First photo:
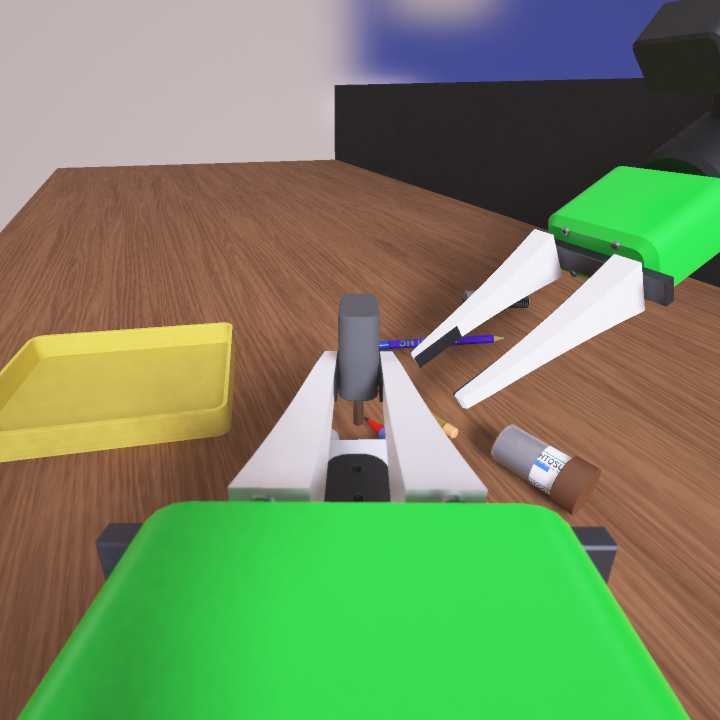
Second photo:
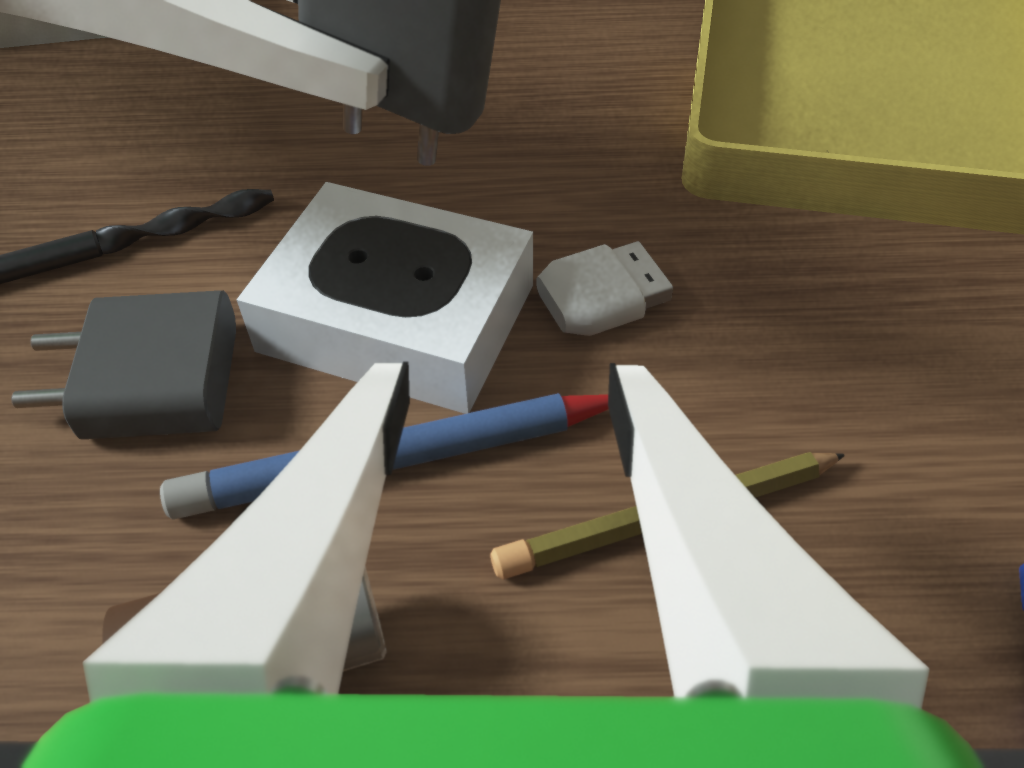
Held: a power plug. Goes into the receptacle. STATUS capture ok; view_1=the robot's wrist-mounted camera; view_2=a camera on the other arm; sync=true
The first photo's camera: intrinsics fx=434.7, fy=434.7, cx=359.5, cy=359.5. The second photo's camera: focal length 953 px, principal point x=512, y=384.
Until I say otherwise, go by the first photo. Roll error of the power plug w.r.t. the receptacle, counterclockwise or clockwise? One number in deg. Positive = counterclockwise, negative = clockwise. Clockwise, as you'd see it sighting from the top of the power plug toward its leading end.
-3.0
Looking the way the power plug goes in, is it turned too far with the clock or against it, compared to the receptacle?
With it
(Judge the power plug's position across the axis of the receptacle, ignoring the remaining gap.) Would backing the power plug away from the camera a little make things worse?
Yes
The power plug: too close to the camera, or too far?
Too far
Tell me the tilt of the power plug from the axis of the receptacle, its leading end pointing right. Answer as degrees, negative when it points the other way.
+0.9
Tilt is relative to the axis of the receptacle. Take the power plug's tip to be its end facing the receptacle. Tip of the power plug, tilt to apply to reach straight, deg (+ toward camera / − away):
-10.0°
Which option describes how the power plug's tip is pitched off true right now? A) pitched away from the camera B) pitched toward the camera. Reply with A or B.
B
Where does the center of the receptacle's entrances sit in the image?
x=357, y=482
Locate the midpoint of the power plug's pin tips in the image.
x=358, y=413
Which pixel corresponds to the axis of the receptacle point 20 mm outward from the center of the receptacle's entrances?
x=358, y=452
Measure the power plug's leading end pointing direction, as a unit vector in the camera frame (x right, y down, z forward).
[-0.01, 0.93, 0.36]
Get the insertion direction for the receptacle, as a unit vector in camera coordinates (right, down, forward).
[-0.02, 0.85, 0.52]
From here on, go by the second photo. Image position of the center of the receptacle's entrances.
x=390, y=264
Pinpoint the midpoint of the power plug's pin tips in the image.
x=389, y=145
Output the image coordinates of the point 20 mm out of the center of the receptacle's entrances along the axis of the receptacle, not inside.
x=380, y=205
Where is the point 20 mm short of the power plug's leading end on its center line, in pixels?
x=393, y=71
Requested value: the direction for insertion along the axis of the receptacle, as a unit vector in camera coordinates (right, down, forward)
[0.02, 0.62, 0.78]
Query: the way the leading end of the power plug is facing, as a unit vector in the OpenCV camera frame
[-0.15, 0.57, 0.81]
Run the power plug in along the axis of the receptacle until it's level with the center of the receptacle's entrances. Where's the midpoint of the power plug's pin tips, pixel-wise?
x=406, y=268
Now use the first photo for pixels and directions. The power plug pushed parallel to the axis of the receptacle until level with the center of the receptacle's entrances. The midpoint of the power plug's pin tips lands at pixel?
x=356, y=475
